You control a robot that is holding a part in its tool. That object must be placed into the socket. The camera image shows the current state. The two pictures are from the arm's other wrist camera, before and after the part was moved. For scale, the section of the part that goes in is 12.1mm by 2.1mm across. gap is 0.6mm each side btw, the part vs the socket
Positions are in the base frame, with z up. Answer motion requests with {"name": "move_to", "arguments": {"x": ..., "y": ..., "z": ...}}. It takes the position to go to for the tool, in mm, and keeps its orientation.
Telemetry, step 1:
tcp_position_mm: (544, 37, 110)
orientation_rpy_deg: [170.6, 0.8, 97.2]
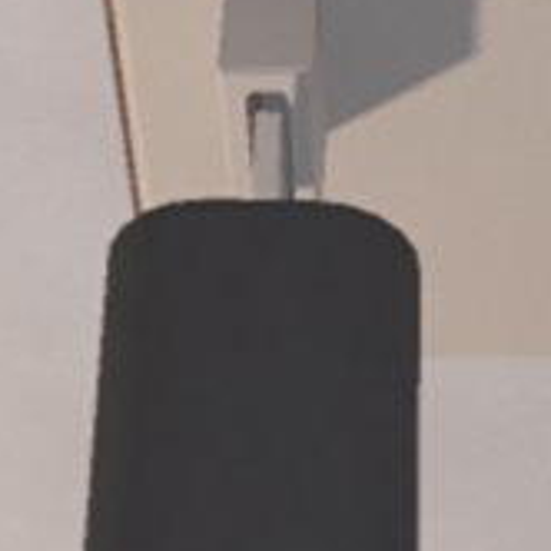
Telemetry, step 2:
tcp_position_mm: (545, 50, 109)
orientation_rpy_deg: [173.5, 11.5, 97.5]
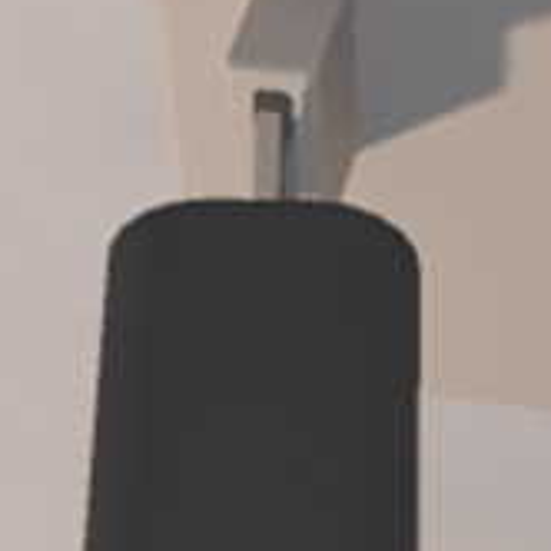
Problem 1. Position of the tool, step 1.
(544, 37, 110)

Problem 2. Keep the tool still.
{"name": "move_to", "arguments": {"x": 545, "y": 50, "z": 109}}
